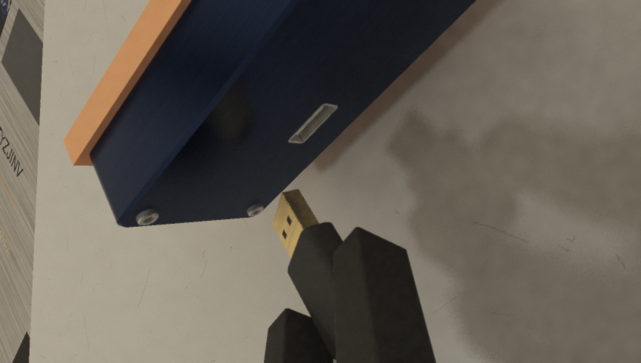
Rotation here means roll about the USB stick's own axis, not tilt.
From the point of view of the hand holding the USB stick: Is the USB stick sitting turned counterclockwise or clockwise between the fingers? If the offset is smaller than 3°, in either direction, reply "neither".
counterclockwise

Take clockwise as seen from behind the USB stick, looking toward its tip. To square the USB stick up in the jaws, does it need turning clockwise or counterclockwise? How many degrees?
clockwise, 20°

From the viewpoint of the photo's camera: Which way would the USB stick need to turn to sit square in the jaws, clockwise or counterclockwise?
clockwise
